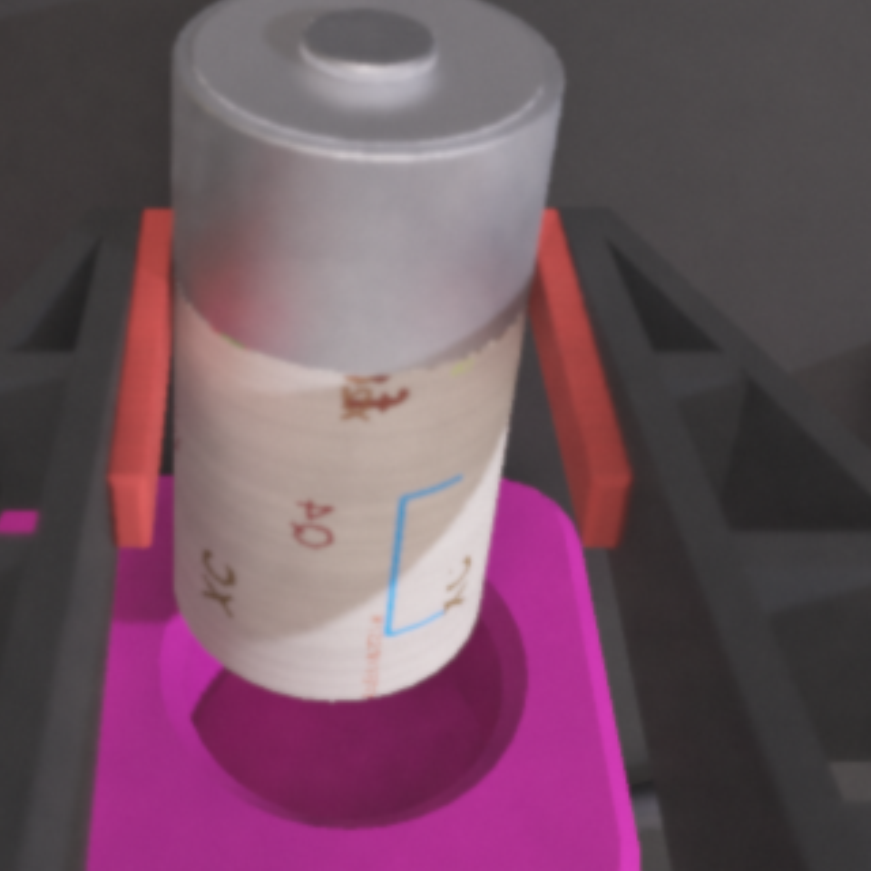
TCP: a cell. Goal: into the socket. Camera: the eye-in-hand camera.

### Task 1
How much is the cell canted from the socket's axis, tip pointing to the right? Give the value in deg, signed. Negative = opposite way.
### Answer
-2

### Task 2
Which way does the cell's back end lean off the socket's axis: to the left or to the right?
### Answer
Right

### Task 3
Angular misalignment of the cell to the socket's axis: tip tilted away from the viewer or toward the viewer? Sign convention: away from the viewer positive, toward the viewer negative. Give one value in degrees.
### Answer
-5

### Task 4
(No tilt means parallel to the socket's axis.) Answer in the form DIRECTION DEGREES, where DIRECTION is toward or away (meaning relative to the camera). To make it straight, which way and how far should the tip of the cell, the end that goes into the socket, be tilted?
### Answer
away 5

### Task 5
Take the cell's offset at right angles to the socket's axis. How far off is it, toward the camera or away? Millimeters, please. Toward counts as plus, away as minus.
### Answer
-1.8 mm

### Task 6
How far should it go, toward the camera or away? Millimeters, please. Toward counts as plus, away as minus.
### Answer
+1.8 mm

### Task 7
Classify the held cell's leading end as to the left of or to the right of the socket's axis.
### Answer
Left

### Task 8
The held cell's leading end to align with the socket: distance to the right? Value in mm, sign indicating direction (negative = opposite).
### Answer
+1.7

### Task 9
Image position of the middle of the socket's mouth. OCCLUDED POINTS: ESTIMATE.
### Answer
[343, 658]

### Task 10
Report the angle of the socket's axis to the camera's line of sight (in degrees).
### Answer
35

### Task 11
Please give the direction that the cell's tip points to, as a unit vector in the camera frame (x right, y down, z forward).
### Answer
[-0.04, 0.82, 0.57]

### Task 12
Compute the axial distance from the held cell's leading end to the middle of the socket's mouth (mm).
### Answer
8.6

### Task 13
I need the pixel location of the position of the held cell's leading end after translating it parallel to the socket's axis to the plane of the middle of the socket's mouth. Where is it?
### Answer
[324, 640]

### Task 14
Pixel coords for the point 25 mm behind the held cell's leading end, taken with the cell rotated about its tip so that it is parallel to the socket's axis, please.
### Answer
[333, 369]

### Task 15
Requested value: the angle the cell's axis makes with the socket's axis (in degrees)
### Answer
6
